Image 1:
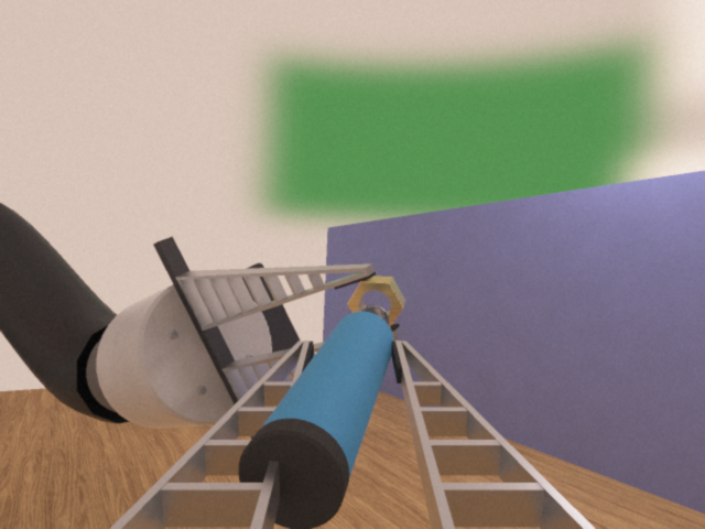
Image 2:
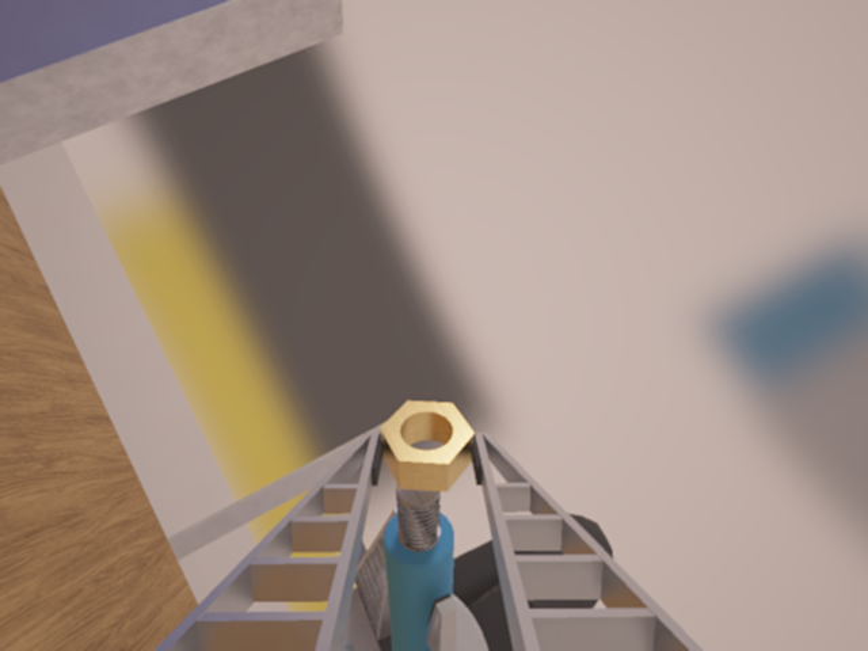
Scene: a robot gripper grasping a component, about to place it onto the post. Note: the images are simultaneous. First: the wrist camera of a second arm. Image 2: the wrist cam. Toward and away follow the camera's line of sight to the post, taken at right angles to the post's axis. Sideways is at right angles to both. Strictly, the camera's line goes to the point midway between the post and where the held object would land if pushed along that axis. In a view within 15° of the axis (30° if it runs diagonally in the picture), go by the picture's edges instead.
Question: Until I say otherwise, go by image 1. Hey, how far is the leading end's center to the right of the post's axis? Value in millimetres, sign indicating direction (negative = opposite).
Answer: -2.4
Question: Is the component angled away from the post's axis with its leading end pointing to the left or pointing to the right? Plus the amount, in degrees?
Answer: 0°
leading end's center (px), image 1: [374, 306]
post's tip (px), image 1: [374, 320]
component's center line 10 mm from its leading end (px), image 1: [378, 299]
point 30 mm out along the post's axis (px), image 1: [386, 297]
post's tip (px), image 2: [418, 487]
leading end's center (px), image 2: [426, 459]
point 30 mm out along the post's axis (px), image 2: [416, 403]
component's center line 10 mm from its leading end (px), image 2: [426, 431]
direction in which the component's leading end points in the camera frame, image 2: [0.00, 0.80, 0.59]
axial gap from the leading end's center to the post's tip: 12.2 mm
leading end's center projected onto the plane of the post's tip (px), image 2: [427, 491]
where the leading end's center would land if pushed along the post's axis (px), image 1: [369, 315]
